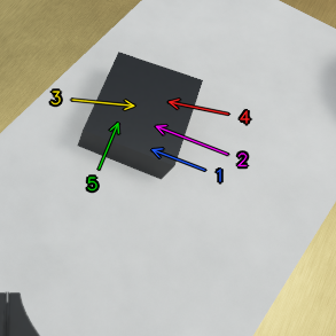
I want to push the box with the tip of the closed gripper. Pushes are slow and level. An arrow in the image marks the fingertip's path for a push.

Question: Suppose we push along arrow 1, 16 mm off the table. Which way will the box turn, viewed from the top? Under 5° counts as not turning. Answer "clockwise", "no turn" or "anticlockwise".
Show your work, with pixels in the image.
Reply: The push goes from [204, 170] to [152, 149].
In the image, it goes mostly left.
The center of mass is at [139, 113].
The push's line passes below the center of mass.
Pushing left, below the center of mass, turns it clockwise.
Answer: clockwise
